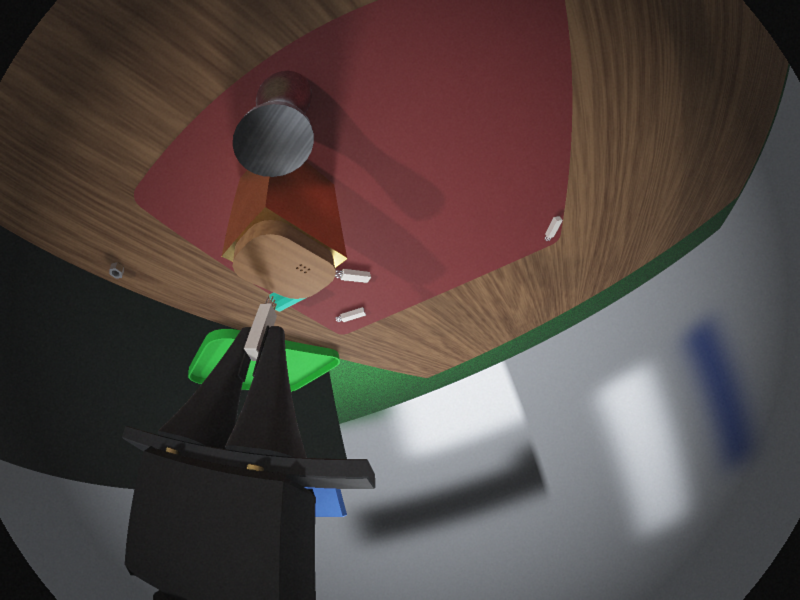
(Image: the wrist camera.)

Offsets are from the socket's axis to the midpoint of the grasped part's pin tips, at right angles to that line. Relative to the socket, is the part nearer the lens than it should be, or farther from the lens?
Farther
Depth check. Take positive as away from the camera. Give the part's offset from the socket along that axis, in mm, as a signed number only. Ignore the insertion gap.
+19.8
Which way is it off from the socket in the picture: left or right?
Left
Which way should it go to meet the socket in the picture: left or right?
Right
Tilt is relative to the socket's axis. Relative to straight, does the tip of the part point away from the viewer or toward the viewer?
away
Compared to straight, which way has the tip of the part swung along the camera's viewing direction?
Away from the camera
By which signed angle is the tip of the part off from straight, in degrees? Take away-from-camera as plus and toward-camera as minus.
+12°
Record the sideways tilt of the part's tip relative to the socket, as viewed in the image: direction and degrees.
Right, 15°
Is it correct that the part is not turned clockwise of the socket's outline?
No
